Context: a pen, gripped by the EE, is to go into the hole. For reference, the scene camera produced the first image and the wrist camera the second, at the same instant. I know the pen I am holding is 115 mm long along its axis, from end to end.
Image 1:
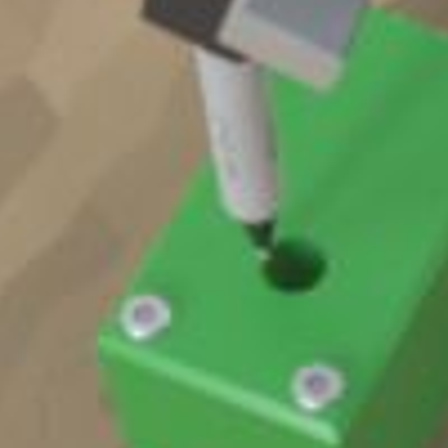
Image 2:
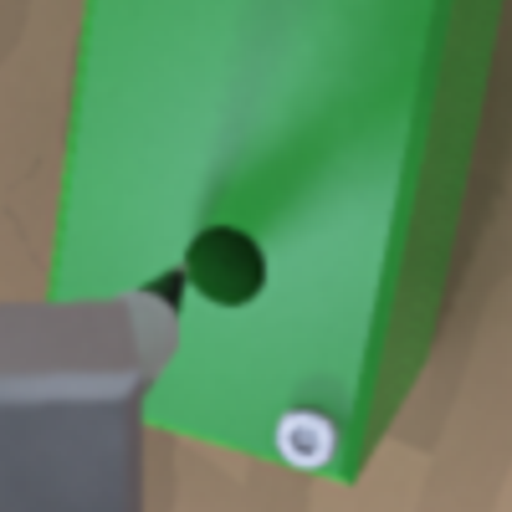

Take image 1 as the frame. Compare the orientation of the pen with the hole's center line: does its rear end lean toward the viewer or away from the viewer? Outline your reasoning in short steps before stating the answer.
If it were straight, the pen would be seen about 32° from end-on
It's seen about 29° from end-on
Its rear end leans 32 - 29 = 3° toward the viewer, so its leading end points away from the viewer
Answer: Toward
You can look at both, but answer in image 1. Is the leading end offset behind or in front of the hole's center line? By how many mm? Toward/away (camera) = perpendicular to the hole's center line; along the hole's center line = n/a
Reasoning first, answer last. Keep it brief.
Image 1: leading end at (264, 258), hole at (294, 265)
Image 2: leading end at (186, 263), hole at (225, 266)
Let g be the gap along the axis, d the offset away from image 1's camera, and s the offset to the right in image 1
s ≈ -3.7 mm
In image 1 it looks 1.7 mm out along the axis: 0.53 g + 0.85 d + 0.01 s = 1.7
In image 2 it looks 2.4 mm out along the axis: 0.46 g - 0.35 d - 0.82 s = 2.4
Solving: g = 0.1 mm, d = 2.0 mm
Answer: Behind, 2.0 mm
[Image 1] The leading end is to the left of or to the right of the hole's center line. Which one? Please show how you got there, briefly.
Leading end at (264, 258), hole at (294, 265)
Gap along the axis ≈ 0.2 mm
Pushed straight in, it lands at (264, 259)
Its miss has a component of 27.4 px to the left
Scale that way ≈ 7.44 px/mm
Offset = 27.4 / 7.44 = 3.7 mm
Answer: Left
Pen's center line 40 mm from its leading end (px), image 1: (238, 101)
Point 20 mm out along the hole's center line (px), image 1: (276, 185)
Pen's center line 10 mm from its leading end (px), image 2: (160, 300)
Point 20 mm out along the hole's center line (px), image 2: (162, 339)
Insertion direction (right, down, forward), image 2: [0.41, -0.46, 0.79]
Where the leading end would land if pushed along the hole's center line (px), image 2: (187, 262)
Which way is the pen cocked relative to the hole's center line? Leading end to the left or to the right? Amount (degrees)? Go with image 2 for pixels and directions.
Left, 3°
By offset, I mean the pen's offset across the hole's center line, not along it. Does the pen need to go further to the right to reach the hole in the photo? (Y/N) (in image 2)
Y
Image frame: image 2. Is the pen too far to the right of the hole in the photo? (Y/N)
N
